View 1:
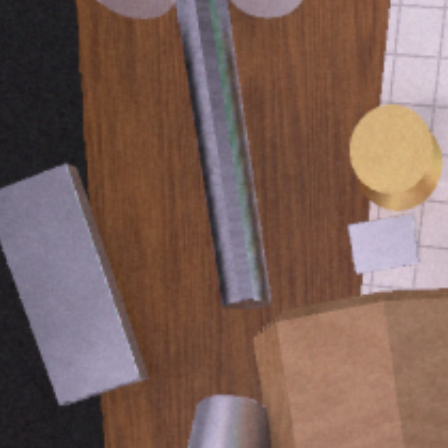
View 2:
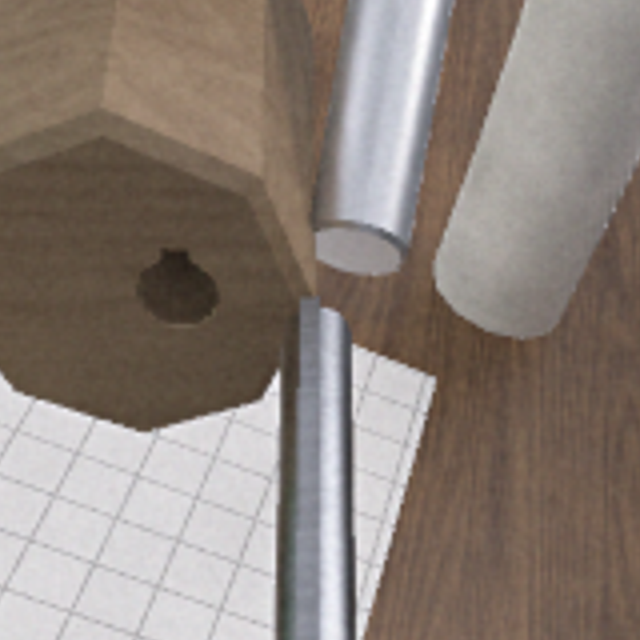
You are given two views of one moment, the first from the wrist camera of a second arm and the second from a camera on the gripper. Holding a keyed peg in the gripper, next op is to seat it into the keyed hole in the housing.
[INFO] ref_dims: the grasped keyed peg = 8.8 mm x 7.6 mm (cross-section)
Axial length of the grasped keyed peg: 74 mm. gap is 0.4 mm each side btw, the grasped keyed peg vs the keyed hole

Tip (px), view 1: (247, 305)
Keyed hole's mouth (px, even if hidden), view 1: (343, 315)
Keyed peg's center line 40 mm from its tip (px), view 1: (207, 42)
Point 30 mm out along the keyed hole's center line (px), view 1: (315, 121)
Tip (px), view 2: (316, 336)
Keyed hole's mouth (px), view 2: (178, 294)
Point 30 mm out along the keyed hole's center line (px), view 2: (162, 510)
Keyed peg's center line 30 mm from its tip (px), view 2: (315, 556)
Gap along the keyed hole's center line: 0.38 cm
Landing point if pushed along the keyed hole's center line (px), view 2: (316, 311)
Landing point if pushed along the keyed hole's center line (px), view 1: (251, 329)
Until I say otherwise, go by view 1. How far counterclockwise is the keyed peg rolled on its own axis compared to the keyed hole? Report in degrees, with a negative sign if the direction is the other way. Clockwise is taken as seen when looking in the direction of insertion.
10.6
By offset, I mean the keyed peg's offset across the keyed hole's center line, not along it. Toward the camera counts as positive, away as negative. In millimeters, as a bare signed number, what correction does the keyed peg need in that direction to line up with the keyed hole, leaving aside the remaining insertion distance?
3.0
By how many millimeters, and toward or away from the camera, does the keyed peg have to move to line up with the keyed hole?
3.0 mm toward the camera.
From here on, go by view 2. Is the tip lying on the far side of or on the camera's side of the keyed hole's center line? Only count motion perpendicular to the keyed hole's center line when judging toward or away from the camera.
Far side
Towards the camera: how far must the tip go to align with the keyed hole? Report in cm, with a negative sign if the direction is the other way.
0.09
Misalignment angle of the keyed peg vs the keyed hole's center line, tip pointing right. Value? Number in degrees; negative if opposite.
0.6
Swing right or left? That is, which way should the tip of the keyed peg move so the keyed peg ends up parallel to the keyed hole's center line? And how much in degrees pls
Left, 0.6°
